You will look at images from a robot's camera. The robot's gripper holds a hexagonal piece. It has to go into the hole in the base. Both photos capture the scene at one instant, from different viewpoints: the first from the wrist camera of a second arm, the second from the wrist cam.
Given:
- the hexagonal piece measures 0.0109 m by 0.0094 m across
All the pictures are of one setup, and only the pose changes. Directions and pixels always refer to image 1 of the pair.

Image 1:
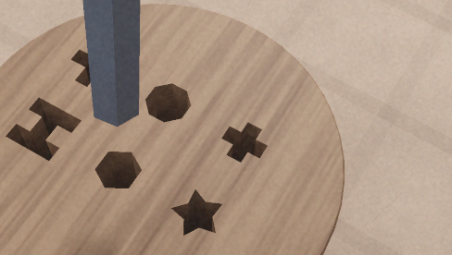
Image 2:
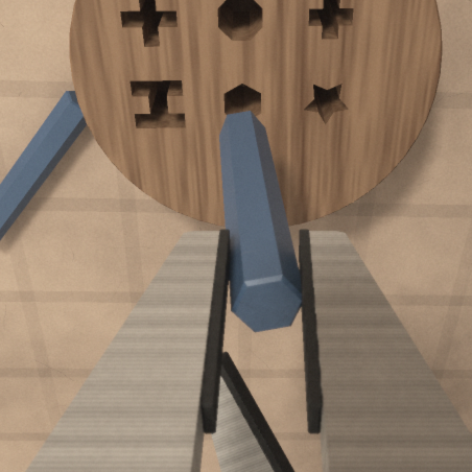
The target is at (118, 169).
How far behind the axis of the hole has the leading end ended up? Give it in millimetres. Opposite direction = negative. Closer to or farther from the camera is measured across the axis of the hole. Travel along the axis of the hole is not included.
3
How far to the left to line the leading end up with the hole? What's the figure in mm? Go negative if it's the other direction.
3
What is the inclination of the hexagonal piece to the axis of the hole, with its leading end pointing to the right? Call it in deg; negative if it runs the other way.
-5
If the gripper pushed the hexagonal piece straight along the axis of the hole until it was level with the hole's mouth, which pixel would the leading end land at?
(126, 158)
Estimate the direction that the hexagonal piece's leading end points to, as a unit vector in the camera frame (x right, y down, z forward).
[-0.10, 0.50, 0.86]

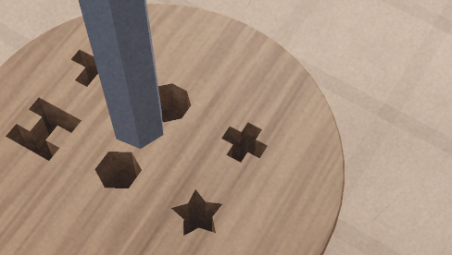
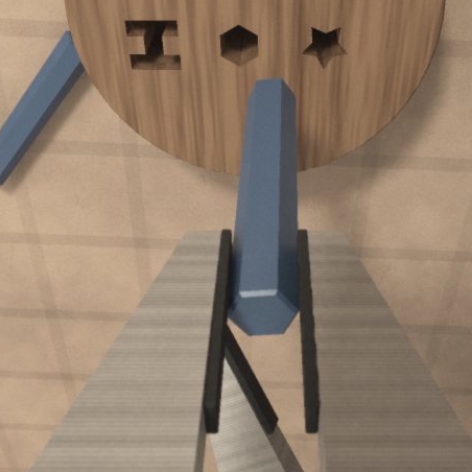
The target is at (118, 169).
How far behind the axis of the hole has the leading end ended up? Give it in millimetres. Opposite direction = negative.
-6
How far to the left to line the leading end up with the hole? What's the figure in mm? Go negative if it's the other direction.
6
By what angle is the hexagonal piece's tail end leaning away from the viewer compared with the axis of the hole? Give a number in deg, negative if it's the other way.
-1
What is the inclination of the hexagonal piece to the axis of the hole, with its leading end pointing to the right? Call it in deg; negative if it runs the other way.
1
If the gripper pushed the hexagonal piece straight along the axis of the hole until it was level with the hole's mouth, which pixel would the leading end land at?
(149, 187)
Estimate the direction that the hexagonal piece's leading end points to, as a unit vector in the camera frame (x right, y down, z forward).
[0.00, 0.47, 0.88]
